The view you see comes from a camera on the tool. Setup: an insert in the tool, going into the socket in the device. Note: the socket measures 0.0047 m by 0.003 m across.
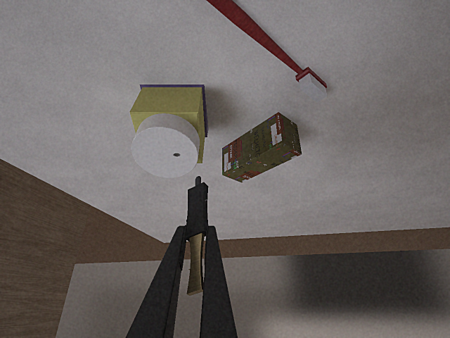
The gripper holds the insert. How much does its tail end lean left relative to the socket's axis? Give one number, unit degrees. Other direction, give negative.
-3
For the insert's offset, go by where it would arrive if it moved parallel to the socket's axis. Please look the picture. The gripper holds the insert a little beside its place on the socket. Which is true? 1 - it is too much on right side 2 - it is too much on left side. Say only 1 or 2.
1
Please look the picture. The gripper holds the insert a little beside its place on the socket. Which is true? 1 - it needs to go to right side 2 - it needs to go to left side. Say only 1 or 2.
2
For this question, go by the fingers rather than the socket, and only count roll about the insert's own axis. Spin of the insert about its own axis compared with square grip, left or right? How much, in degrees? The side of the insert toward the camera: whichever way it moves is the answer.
Unclear from this view: somewhere between 65 degrees left and 13 degrees left. I'd look again from closer, or from another side.
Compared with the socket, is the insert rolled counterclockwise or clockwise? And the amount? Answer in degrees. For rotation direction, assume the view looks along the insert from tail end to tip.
Can't tell exactly from this view: probably between 2 degrees counterclockwise and 54 degrees counterclockwise. I'd look again from closer, or from another side.
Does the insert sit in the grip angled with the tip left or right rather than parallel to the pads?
Left
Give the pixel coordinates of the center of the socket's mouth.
(176, 155)
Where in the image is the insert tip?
(198, 177)
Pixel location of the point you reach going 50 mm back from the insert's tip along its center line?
(196, 251)
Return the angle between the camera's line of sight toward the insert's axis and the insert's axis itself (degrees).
45 degrees
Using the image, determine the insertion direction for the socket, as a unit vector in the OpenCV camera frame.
[0.00, -0.68, 0.73]
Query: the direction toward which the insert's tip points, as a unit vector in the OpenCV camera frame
[-0.06, -0.68, 0.73]
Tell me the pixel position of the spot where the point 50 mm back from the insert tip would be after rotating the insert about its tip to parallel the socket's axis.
(190, 251)
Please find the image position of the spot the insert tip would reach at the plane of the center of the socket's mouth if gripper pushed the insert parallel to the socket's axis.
(200, 155)
